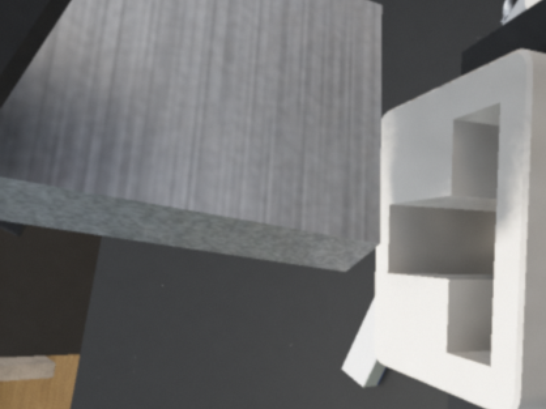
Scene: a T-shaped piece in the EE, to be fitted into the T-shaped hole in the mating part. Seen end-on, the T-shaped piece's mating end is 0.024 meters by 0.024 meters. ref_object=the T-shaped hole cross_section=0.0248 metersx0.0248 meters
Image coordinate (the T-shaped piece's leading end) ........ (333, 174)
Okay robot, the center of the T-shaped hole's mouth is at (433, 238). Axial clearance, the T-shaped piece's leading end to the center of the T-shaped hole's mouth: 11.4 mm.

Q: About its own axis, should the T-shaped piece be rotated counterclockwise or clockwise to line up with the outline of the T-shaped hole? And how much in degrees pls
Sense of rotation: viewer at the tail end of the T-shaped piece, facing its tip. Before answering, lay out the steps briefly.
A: Across its tip, its midline runs from (330, 283) to (336, 76)
Matched to the T-shaped hole, that would run from (317, 288) to (349, 60)
So it's rolled about 19° counterclockwise
So: clockwise, 19°

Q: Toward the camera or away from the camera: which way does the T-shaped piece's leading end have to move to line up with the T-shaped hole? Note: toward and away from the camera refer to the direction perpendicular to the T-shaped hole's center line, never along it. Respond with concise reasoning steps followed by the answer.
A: Tip at (333, 174), T-shaped hole at (433, 238)
Gap along the axis ≈ 11.4 mm
Pushed straight in, it lands at (429, 182)
Its miss has a component of 7.4 px away from the camera
Scale that way ≈ 4.14 px/mm
Offset = 7.4 / 4.14 = 1.8 mm
So: toward

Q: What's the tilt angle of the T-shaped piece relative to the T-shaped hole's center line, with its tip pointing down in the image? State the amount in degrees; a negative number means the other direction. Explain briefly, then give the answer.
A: Tip at (333, 174)
20 mm back along its center line: (124, 128)
If it were straight, that would be at (122, 156)
The difference has a component of 28.7 px up in the image
At about 11.3 px/mm, that's 28.7 / 11.3 = 2.5 mm
Its tail end leans asin(2.5 / 20) = 7° that way, so its tip points down in the image
So: 7
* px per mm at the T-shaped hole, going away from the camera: 4.2
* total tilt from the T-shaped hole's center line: 7°
